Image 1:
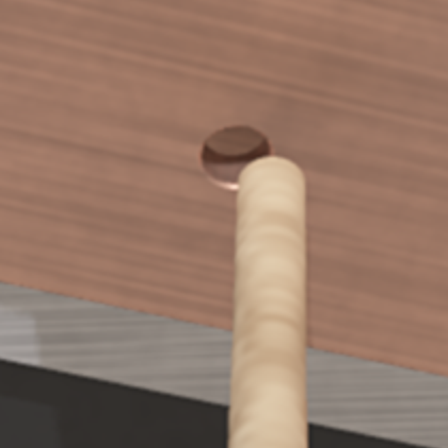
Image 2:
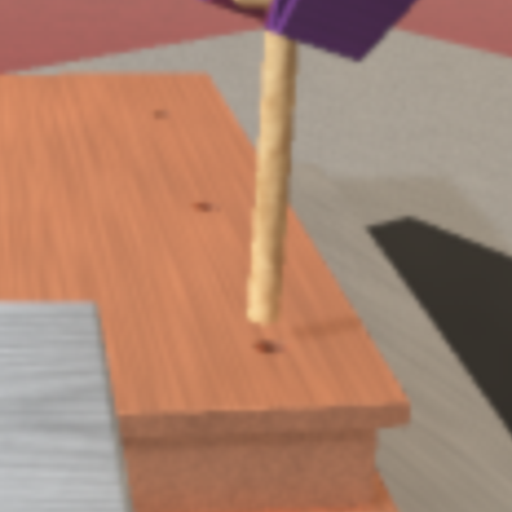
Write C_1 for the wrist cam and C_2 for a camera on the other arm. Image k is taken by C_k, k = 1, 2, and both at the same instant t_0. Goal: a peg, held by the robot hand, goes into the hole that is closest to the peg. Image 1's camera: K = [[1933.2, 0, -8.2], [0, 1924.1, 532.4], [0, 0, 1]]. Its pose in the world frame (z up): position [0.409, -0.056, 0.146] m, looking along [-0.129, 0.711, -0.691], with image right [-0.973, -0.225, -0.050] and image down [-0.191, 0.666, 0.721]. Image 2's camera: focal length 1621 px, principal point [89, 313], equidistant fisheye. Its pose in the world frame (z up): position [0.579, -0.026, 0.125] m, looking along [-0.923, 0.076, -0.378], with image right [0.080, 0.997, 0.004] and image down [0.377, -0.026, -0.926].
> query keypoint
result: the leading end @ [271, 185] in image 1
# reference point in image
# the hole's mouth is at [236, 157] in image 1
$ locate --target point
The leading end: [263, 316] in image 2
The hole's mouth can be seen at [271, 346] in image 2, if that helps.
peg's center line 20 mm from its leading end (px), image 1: [268, 389]
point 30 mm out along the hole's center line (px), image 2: [281, 133]
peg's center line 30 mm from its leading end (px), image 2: [277, 106]
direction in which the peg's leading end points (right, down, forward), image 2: [-0.02, 0.90, 0.43]
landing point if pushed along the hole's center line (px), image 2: [262, 341]
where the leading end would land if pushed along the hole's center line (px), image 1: [268, 152]
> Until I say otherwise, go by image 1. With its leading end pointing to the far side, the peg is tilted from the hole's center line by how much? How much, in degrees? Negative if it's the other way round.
1
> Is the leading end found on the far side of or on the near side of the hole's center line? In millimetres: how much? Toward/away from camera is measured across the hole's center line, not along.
near side, 0.1 mm
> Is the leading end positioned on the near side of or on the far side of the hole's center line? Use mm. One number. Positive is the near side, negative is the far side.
0.1
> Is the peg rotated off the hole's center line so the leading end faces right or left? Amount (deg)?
right, 3°
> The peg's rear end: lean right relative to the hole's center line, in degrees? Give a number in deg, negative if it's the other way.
-3
